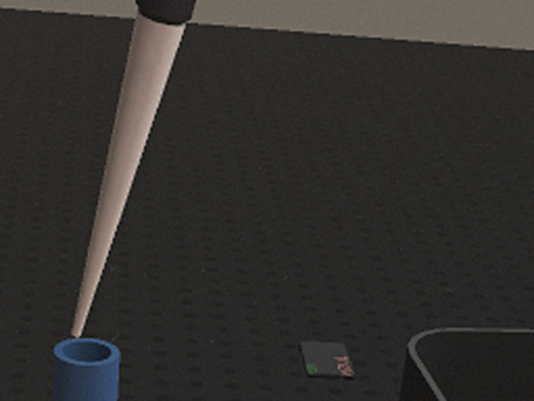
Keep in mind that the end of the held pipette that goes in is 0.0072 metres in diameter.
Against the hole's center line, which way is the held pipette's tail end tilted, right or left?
Right
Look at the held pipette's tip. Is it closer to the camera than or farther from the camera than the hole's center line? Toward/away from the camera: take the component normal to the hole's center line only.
Closer
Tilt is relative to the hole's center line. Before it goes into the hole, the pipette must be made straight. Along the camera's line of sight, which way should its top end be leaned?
Away from the camera
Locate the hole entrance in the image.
[86, 351]
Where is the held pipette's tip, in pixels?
[75, 334]
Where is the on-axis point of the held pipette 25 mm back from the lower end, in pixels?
[113, 194]
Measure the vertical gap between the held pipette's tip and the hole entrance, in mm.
3.7
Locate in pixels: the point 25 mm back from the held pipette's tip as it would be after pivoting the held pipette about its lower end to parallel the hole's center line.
[82, 185]
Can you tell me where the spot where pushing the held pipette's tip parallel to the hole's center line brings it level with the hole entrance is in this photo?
[74, 356]
